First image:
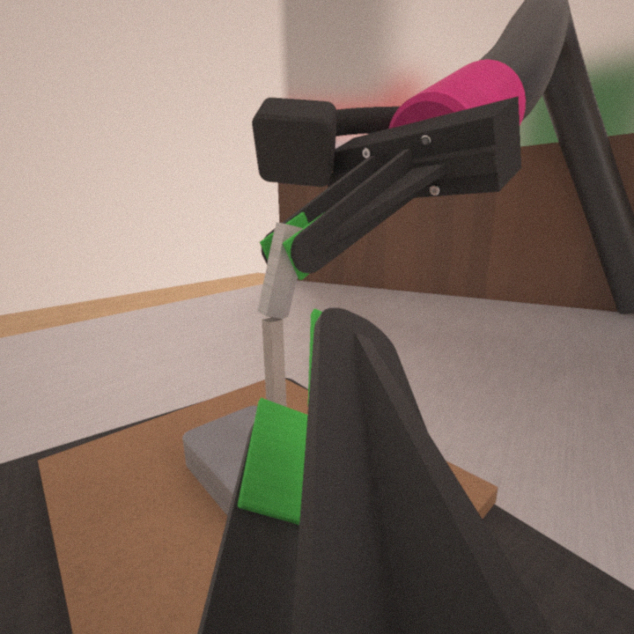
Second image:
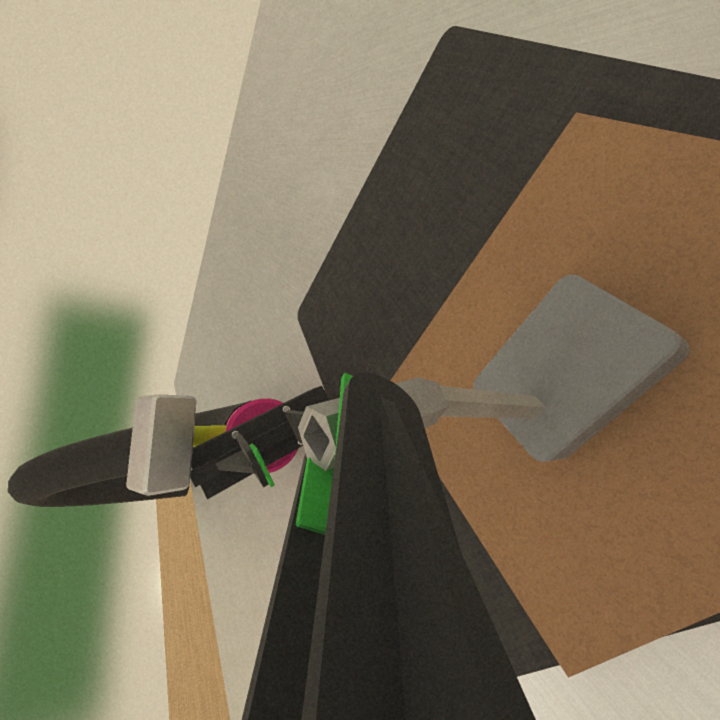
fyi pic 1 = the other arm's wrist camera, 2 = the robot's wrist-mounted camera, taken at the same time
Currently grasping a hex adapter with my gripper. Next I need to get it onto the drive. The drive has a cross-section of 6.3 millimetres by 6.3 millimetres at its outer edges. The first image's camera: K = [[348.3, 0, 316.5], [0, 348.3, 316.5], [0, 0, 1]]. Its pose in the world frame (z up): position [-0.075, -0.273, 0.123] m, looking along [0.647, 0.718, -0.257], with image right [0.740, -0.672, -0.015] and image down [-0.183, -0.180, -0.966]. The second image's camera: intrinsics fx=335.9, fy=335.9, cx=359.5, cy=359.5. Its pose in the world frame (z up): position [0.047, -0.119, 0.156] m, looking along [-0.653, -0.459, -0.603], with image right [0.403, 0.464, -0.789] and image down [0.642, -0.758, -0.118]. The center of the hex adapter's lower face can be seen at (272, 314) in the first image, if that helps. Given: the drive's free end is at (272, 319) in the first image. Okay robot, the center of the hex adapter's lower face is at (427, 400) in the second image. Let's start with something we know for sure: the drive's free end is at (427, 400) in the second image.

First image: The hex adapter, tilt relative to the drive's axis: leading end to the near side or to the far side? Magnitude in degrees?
0.4° to the near side
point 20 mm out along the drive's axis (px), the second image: (370, 396)
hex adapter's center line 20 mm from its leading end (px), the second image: (373, 418)
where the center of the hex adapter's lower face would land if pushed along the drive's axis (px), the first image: (273, 318)
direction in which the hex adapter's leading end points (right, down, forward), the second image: [0.74, -0.13, 0.66]
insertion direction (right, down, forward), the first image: [0.01, 0.97, 0.26]
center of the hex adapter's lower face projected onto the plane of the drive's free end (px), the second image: (431, 400)
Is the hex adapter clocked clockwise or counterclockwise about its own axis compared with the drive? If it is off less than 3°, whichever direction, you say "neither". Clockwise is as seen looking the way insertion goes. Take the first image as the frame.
neither
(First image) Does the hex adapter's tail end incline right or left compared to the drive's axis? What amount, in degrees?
14.8° right
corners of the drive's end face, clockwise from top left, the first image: (261, 319), (274, 316), (283, 319), (270, 322)
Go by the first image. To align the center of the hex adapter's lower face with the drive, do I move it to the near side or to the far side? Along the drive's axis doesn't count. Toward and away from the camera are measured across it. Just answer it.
near side
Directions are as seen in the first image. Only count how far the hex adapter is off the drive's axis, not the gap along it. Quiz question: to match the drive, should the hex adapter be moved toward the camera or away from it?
Toward it
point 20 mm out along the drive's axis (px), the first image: (269, 269)
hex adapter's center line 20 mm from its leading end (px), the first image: (283, 265)
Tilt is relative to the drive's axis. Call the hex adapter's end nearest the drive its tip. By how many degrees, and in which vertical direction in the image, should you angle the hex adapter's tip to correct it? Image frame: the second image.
14.3° down
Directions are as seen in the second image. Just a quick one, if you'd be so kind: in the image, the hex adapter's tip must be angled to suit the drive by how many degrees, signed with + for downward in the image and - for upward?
+14.3°
